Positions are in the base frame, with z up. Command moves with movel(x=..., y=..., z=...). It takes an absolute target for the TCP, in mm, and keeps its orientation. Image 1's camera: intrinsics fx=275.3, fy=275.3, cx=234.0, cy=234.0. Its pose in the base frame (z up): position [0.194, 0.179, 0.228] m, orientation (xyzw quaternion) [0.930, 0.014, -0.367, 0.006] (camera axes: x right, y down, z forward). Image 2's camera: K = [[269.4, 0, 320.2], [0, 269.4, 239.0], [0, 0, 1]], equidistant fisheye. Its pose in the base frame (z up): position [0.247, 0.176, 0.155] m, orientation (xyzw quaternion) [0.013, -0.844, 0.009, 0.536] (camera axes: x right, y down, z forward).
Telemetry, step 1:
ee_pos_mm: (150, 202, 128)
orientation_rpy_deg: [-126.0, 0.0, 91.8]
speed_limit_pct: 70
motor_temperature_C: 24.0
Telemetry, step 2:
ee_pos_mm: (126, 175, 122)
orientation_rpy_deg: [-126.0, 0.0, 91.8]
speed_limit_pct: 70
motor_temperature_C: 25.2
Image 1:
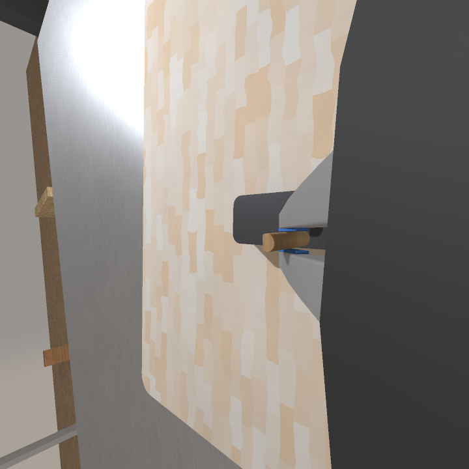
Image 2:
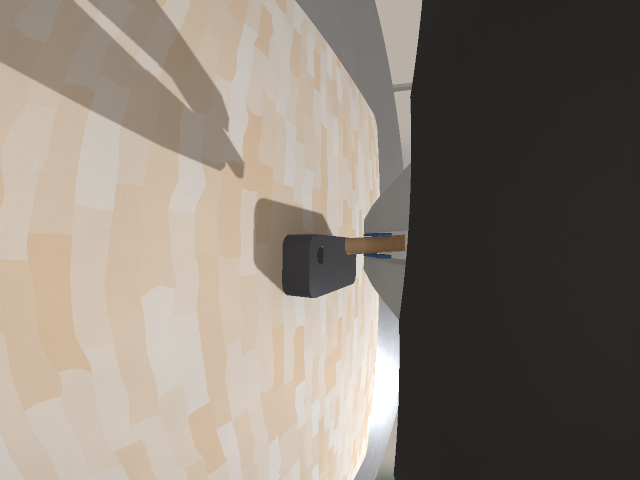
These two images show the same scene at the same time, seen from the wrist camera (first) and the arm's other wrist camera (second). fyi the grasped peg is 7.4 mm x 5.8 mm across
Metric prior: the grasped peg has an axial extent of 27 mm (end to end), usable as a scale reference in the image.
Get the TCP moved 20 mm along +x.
movel(x=146, y=175, z=122)
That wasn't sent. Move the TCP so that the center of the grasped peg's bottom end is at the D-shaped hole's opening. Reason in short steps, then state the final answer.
Now at (126, 175, 122)
Move by (-1, 4, -14)
x: 126 - 1 = 125
y: 175 + 4 = 179
z: 122 - 14 = 108
Answer: movel(x=125, y=179, z=108)
